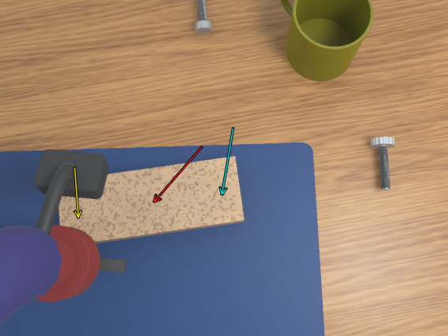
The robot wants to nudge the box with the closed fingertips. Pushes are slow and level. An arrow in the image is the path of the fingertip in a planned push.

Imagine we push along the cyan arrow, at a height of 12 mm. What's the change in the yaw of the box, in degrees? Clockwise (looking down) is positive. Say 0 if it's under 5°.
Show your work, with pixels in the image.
The push goes from (233, 128) to (222, 194).
In the image, it goes mostly down.
The center of mass is at (152, 202).
The push's line passes right of the center of mass.
Pushing down, right of the center of mass, turns it clockwise.
Answer: 18
